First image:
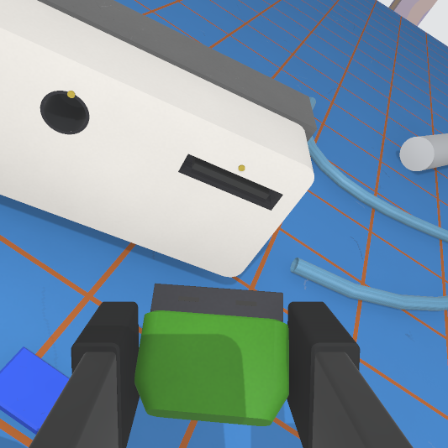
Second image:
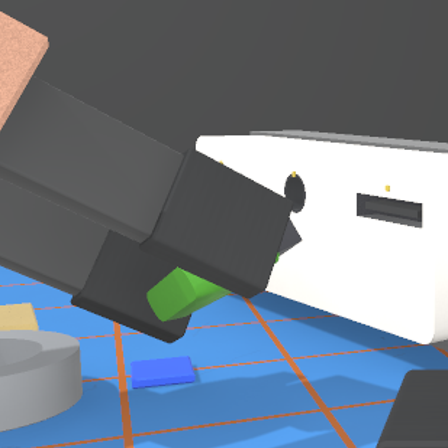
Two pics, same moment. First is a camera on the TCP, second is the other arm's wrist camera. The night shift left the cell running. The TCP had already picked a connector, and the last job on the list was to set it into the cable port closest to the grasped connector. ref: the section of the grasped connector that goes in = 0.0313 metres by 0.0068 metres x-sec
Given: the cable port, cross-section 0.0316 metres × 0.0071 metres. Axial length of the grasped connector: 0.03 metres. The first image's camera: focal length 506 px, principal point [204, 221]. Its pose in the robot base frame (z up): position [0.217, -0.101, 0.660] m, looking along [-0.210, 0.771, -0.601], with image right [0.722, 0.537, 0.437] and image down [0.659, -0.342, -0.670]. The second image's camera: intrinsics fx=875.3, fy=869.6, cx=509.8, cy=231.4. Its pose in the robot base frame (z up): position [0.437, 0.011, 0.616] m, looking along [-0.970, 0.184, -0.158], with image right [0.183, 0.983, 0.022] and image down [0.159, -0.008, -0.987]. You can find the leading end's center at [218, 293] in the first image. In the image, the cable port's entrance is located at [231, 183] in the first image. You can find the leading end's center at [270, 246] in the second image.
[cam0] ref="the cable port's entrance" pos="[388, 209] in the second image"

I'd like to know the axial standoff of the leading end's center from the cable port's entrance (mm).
38 mm
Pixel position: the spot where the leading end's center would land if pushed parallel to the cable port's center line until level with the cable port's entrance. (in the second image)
[387, 232]
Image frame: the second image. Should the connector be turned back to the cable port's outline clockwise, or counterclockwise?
clockwise
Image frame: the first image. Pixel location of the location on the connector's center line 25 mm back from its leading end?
[210, 396]
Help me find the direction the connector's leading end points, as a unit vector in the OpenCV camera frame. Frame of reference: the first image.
[0.09, -0.85, 0.53]
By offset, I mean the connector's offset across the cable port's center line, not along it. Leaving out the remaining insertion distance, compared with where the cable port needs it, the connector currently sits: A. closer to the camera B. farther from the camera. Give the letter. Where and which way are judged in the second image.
B
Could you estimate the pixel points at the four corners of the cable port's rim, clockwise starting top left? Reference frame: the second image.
[356, 192], [422, 203], [422, 228], [356, 215]
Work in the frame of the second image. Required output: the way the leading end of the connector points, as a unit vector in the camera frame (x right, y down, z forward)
[0.63, -0.39, 0.68]
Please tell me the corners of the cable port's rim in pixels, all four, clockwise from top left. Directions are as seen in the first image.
[188, 153], [283, 194], [271, 210], [178, 171]
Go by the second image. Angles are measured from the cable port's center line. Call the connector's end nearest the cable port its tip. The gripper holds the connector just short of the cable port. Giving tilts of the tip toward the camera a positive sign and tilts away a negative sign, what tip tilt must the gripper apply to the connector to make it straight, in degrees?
+2°
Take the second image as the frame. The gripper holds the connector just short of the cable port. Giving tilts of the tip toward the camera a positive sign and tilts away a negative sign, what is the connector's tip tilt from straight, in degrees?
-2°
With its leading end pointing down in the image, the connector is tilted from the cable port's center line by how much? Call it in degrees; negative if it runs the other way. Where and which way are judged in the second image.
-17
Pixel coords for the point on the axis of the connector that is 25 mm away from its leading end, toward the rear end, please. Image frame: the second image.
[186, 287]
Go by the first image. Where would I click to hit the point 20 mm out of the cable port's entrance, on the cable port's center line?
[231, 227]
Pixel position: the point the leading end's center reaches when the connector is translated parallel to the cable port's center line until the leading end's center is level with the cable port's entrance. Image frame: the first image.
[220, 199]
